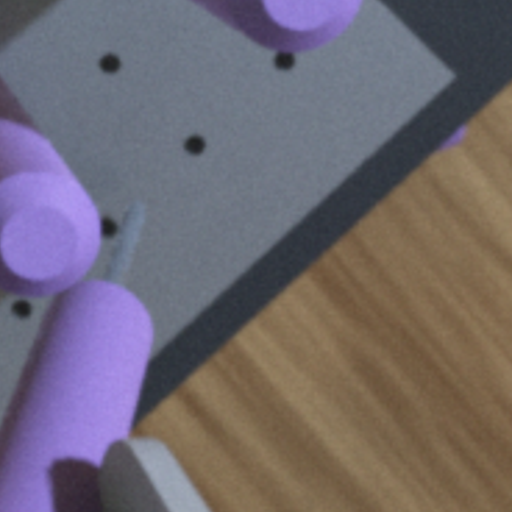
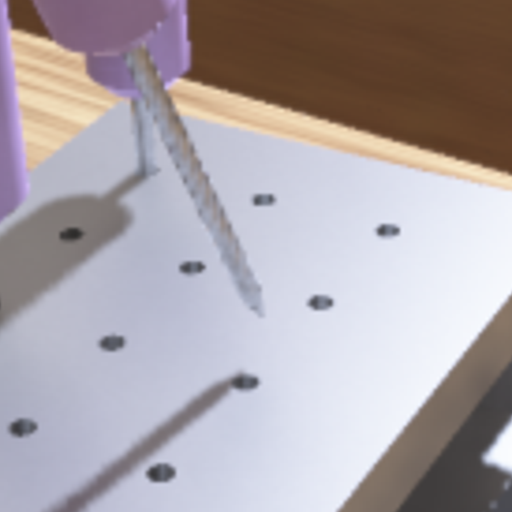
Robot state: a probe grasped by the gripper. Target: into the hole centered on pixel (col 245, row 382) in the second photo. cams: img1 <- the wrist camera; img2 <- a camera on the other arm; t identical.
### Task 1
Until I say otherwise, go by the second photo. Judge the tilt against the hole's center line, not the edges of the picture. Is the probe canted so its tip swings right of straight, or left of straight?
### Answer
Right
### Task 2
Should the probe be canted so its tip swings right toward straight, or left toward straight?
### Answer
Left
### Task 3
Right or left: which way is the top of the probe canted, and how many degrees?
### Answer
Left, 16.5 degrees
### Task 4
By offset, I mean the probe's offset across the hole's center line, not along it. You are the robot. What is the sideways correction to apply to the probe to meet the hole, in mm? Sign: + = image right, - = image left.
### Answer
-1.6 mm
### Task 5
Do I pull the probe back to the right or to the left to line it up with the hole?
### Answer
left
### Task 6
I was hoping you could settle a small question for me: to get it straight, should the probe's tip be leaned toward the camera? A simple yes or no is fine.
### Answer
Yes
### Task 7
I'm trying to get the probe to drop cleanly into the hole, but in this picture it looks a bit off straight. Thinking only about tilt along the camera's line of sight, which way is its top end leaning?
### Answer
Toward the camera
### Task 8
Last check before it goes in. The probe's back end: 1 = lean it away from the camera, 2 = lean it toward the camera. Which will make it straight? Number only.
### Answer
1
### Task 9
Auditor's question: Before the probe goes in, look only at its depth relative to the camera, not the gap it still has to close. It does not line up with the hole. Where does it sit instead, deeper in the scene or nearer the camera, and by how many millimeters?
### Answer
Deeper in the scene, 4.4 mm
